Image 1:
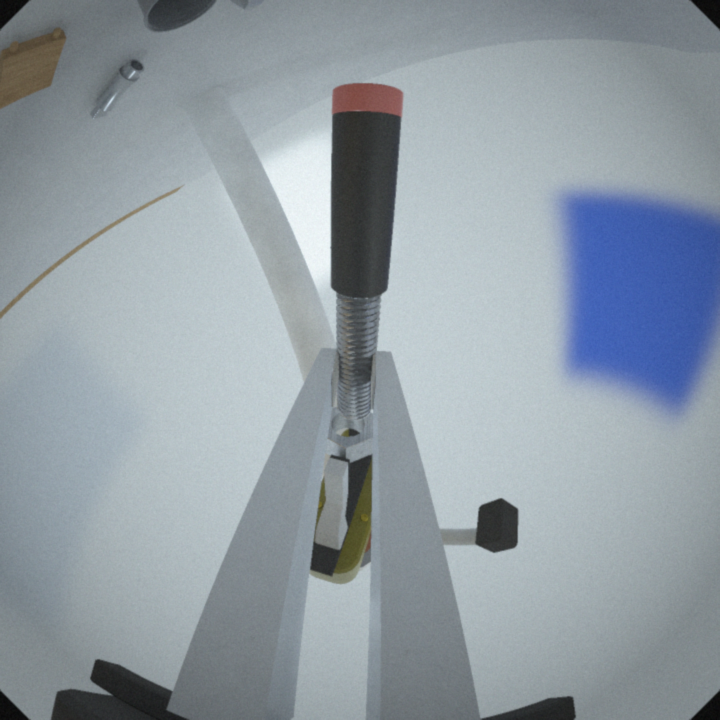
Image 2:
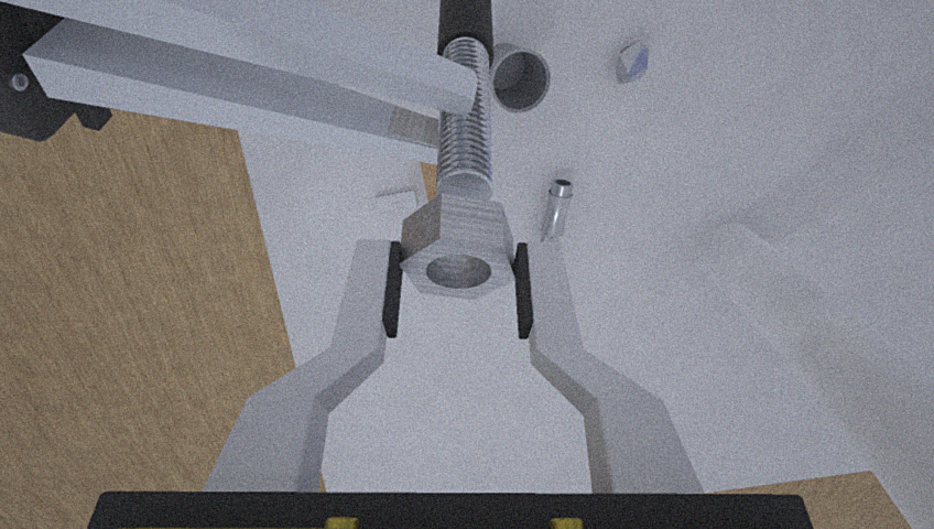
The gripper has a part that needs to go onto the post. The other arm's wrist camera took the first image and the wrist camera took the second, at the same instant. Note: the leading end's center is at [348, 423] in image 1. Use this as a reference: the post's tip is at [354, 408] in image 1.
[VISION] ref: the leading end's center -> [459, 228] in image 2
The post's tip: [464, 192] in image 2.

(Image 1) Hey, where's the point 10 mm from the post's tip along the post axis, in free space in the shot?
[353, 422]
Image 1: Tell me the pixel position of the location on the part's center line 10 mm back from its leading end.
[347, 436]
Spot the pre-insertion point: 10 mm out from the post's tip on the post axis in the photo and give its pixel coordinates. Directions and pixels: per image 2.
[464, 221]
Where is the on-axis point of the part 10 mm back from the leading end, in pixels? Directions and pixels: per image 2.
[458, 260]
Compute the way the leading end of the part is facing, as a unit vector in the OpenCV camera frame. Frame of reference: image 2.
[0.00, -0.84, 0.54]
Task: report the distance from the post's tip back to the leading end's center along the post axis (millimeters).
10.3
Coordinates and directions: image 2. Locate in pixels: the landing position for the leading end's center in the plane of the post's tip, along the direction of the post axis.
[459, 198]
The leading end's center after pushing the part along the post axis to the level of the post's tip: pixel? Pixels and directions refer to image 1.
[348, 409]
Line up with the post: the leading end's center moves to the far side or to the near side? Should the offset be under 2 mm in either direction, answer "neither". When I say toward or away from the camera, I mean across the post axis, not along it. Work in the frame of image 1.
neither
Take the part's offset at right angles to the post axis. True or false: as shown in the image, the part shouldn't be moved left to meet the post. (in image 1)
True
